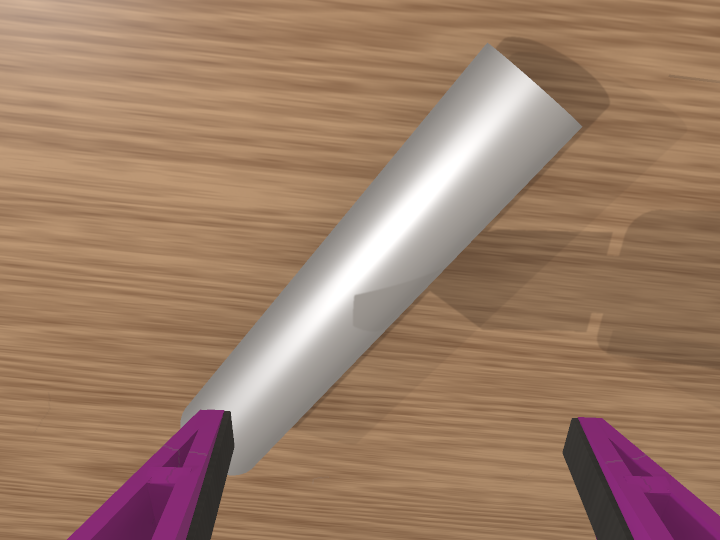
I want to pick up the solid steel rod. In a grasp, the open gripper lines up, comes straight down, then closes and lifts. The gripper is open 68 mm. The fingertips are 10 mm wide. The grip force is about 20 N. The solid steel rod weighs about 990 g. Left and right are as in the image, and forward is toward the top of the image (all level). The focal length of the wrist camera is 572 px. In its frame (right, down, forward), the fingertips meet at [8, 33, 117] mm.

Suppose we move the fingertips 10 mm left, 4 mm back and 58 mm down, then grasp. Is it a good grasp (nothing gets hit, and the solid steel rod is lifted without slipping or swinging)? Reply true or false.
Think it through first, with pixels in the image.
Open fingertips: [239, 294] and [468, 299]
Their height above the table: 23 mm
Way in: clear.
The fingers overlap it by 9 mm from their tips.
They meet a corner or a slope.
That's too steep for friction to hold.
Answer: false

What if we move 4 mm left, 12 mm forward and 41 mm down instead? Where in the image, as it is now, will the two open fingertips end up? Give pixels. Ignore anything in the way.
[244, 277] and [508, 283]

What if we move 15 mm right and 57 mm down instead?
[324, 285] and [558, 291]

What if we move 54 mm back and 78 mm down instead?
[291, 381] and [476, 385]

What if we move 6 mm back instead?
[235, 448] and [561, 454]

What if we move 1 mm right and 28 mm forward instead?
[223, 313] and [600, 322]

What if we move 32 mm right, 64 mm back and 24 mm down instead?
[381, 529] and [611, 533]
